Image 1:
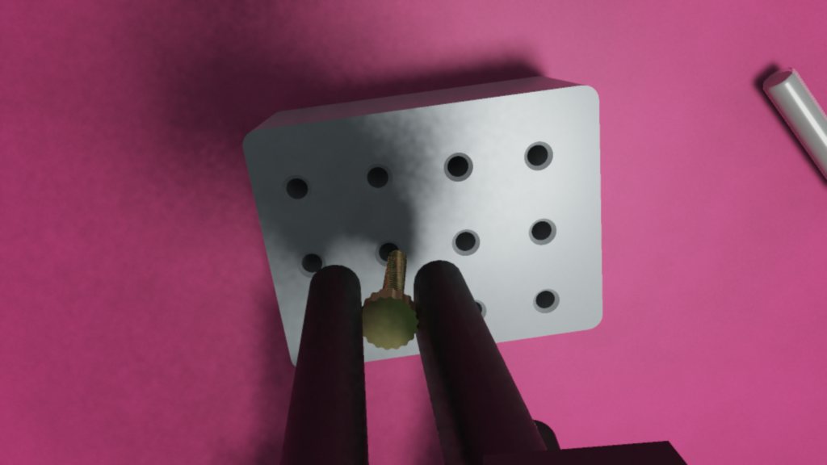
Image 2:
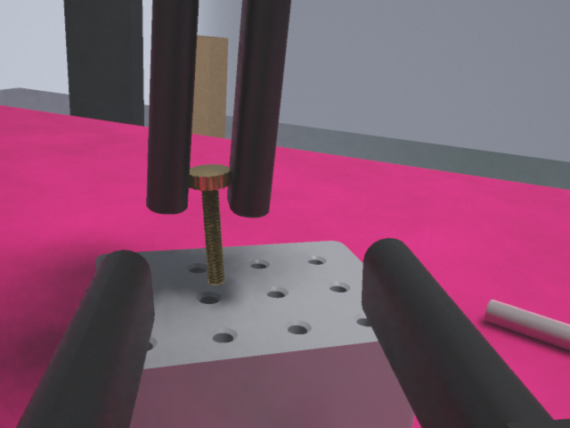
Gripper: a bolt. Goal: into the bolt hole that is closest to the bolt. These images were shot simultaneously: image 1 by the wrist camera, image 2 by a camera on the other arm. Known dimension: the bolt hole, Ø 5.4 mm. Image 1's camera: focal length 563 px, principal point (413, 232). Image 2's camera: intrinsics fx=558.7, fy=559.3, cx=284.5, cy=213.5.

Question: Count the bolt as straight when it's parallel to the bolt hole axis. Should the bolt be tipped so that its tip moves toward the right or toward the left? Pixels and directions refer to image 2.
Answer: Its tip should move toward the left.
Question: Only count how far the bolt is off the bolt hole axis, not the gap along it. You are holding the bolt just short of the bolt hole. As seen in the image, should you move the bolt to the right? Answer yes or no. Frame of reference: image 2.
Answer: No
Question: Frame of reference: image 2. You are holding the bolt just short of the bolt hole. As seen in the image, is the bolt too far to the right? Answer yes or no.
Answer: Yes
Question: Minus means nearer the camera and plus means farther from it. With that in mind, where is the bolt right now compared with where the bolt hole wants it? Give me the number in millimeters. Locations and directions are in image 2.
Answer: +0.6 mm
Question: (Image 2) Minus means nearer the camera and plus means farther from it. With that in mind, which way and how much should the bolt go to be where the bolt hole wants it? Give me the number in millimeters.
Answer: -0.6 mm
